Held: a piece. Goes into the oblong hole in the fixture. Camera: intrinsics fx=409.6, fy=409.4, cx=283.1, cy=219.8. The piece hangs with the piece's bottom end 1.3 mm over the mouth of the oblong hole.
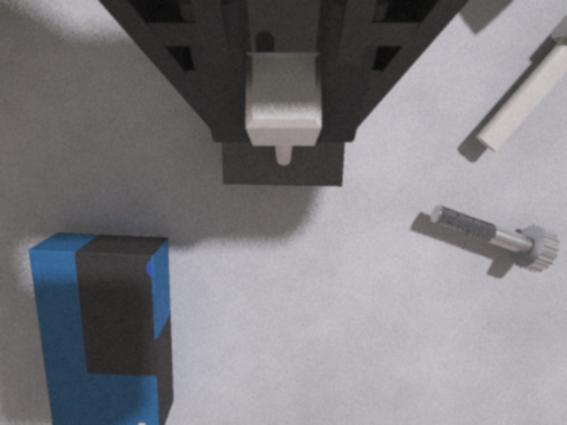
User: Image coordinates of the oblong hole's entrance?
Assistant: x=264, y=48
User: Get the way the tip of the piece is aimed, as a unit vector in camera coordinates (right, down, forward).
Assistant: [0.00, 0.01, 1.00]
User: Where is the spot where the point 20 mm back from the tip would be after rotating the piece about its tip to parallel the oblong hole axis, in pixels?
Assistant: x=283, y=161
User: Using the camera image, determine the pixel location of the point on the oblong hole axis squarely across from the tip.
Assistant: x=264, y=48
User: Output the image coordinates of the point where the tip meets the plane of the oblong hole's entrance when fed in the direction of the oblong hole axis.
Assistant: x=283, y=150
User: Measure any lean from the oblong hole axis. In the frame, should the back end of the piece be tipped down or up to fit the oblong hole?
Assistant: down
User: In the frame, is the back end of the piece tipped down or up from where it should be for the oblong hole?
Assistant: up
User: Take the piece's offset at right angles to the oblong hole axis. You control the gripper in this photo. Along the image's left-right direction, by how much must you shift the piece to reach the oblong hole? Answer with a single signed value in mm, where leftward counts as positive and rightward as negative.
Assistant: +4.8 mm
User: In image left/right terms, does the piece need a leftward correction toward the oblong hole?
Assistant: Yes
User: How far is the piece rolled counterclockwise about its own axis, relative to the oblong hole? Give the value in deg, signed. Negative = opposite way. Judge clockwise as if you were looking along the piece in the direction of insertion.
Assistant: 1
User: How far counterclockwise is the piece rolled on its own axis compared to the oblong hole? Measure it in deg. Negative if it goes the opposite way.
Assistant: 1
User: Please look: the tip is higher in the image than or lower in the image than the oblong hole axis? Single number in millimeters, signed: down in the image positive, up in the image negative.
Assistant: 24.9
